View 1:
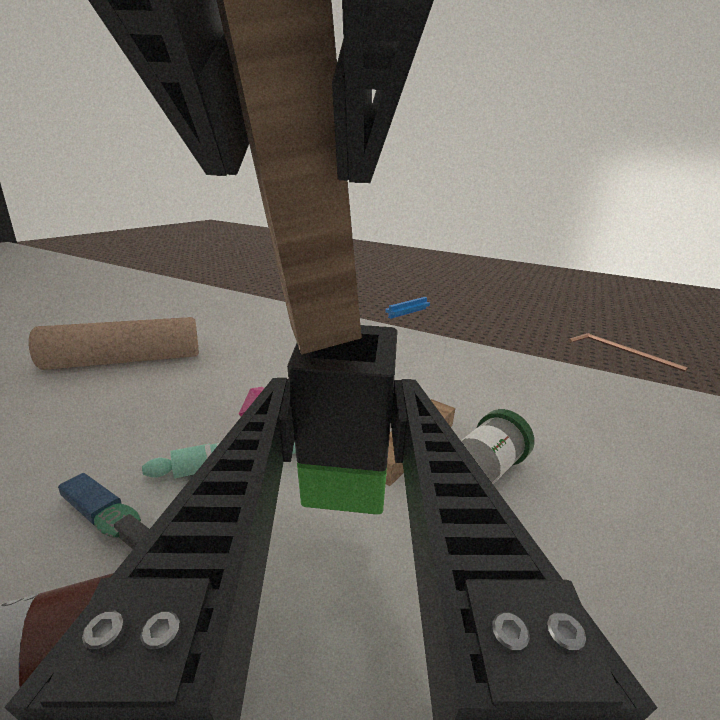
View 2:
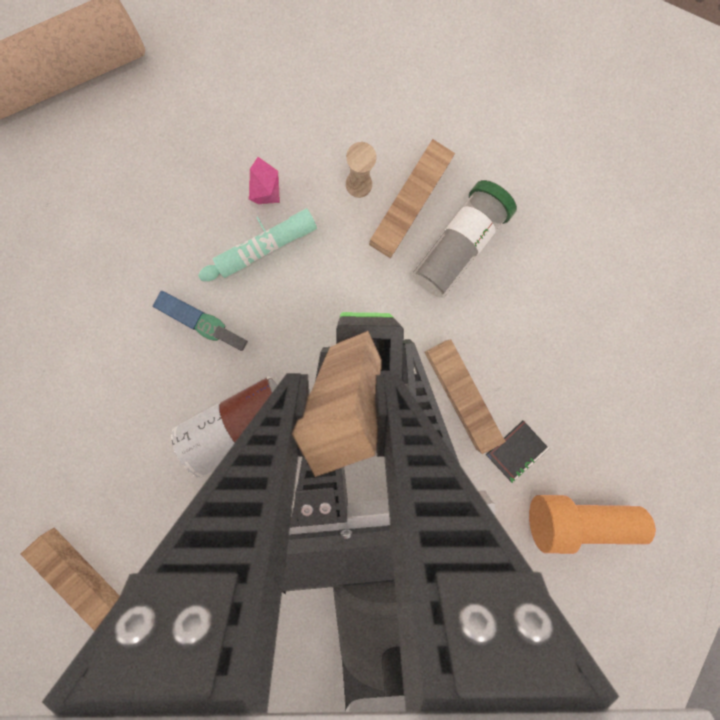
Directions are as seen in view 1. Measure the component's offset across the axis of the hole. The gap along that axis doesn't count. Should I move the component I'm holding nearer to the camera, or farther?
I should move it nearer.
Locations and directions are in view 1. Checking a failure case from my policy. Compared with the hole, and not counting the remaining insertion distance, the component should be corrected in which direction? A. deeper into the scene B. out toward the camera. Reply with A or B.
B
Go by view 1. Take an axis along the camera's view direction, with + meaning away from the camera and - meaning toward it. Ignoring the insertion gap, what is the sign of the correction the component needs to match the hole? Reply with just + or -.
-
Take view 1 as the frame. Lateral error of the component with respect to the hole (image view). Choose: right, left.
Left
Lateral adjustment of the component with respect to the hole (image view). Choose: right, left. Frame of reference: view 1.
Right
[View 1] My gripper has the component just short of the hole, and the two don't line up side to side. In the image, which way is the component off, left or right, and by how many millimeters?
Left, 5.3 mm
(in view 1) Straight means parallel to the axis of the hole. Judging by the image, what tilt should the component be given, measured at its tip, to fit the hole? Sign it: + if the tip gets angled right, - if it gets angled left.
-6°
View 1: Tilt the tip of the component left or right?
Left
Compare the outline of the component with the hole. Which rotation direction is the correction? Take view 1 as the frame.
Clockwise
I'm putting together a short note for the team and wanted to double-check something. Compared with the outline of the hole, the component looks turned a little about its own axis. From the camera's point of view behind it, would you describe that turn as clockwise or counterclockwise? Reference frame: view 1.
Counterclockwise
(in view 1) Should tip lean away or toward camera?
toward
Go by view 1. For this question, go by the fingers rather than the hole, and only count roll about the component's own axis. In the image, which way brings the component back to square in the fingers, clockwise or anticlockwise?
clockwise
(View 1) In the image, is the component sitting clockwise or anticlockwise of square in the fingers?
anticlockwise
